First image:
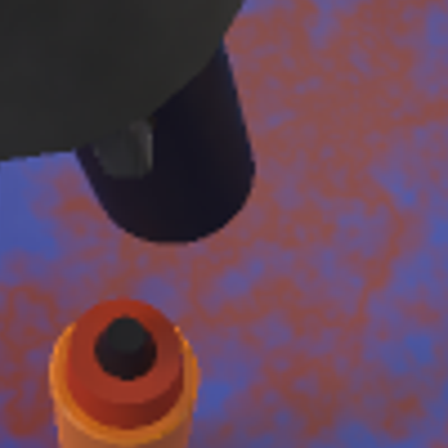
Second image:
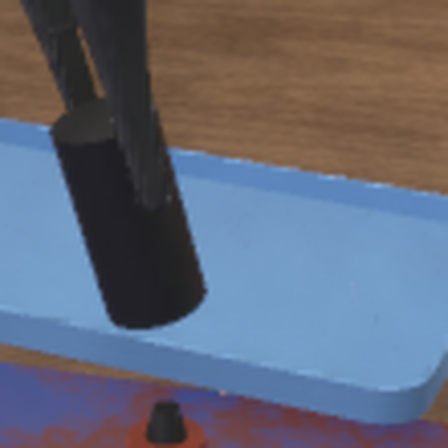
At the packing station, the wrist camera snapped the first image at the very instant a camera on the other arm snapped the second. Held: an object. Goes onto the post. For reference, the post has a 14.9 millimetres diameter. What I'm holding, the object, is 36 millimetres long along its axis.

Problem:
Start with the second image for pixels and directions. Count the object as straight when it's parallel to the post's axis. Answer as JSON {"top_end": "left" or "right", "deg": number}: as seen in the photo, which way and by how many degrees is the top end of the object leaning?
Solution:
{"top_end": "left", "deg": 14}

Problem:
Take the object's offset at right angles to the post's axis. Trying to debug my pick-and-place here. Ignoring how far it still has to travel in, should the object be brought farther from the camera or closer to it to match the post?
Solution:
Closer

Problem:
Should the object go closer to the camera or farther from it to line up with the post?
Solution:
Closer

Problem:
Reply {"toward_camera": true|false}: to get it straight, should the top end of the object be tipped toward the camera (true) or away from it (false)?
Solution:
{"toward_camera": false}

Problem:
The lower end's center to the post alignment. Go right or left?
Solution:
Right

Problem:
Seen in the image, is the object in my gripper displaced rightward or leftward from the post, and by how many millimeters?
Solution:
Leftward, 1 mm
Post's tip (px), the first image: [126, 334]
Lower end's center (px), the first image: [174, 172]
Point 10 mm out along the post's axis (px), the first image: [127, 302]
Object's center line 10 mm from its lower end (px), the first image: [155, 120]
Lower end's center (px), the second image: [157, 302]
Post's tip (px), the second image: [166, 406]
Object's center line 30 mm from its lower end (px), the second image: [112, 149]
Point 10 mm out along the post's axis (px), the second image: [166, 355]
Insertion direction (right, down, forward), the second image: [-0.03, 0.87, 0.49]
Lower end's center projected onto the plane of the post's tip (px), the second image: [157, 361]
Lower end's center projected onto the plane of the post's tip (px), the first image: [170, 219]
